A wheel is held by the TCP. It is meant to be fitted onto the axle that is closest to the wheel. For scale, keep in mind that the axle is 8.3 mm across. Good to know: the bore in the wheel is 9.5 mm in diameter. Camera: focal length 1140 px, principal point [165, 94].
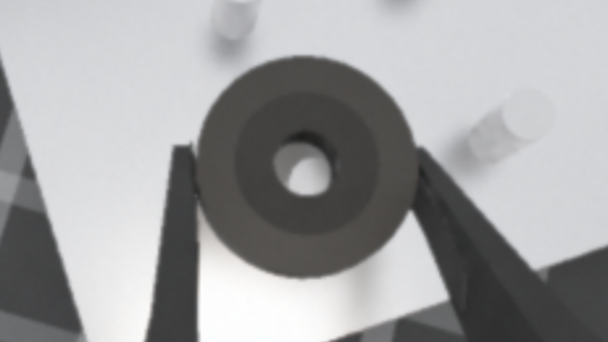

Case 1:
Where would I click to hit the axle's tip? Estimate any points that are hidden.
[316, 184]
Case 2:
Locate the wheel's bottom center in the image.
[299, 173]
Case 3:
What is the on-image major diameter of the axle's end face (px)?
55
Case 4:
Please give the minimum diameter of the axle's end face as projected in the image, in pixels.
53
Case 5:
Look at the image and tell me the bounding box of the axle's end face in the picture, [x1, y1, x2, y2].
[289, 157, 343, 211]
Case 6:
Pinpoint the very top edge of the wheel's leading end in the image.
[296, 71]
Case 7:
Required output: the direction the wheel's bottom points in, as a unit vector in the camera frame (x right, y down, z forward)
[0.00, 0.24, 0.97]
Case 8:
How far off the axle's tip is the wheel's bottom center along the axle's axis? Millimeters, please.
Can't tell exactly from nearly end-on: roughly 0 to 14 mm. A look from the side would settle it.
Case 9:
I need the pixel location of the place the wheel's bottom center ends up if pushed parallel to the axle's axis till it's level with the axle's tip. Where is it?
[299, 173]
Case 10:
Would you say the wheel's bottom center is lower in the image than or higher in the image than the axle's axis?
higher
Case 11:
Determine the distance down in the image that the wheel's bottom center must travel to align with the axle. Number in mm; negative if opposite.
1.6
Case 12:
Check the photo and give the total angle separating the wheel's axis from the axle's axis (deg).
0.0
